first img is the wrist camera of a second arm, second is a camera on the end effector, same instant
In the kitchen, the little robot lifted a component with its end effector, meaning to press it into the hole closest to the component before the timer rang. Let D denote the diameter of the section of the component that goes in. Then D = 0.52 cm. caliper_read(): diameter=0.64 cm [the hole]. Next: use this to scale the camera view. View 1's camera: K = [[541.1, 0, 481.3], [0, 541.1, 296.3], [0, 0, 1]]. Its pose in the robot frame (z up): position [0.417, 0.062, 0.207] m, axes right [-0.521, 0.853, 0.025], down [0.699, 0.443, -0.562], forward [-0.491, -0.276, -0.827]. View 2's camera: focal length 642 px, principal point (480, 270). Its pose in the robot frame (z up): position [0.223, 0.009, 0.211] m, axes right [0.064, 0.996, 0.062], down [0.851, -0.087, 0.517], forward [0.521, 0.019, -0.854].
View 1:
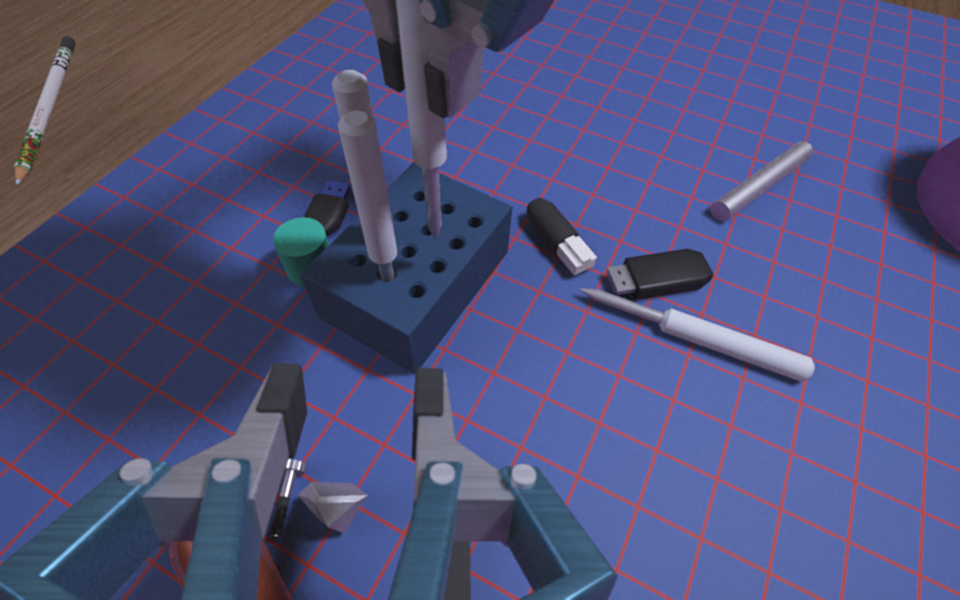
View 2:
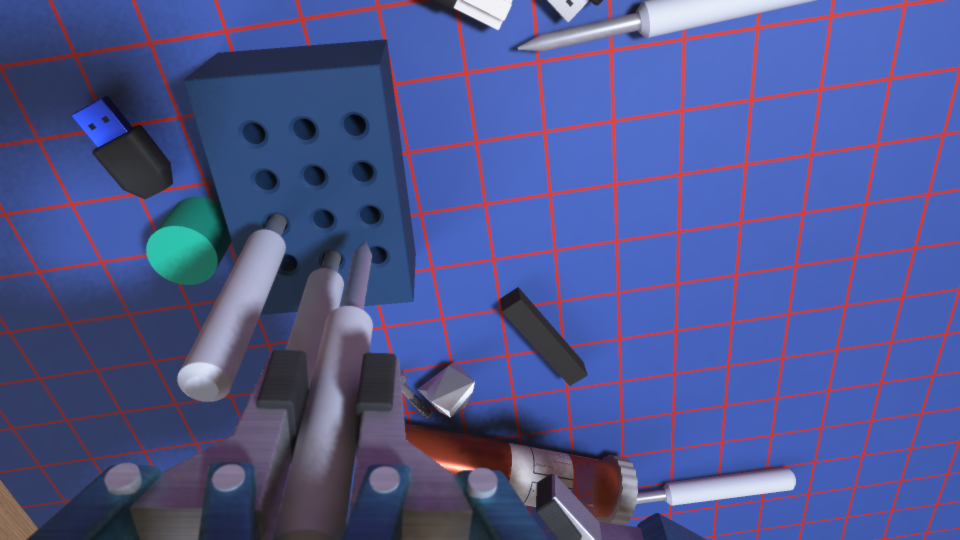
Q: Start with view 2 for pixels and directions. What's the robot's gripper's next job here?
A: It's lined up and straight, so slide it straight in.
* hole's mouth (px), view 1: (437, 265)
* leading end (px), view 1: (435, 238)
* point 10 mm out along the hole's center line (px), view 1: (436, 249)
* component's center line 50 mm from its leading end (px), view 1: (427, 131)
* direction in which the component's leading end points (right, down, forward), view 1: [-0.02, 0.56, 0.83]
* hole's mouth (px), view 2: (370, 216)
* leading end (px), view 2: (365, 242)
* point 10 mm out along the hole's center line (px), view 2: (367, 231)
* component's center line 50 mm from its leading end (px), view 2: (344, 352)
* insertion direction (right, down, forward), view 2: [-0.06, -0.52, 0.85]
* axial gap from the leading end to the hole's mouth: 16.5 mm
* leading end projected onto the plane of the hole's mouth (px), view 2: (370, 216)
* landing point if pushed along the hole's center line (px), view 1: (437, 265)
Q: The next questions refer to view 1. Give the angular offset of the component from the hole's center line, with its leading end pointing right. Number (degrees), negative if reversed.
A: 0.0
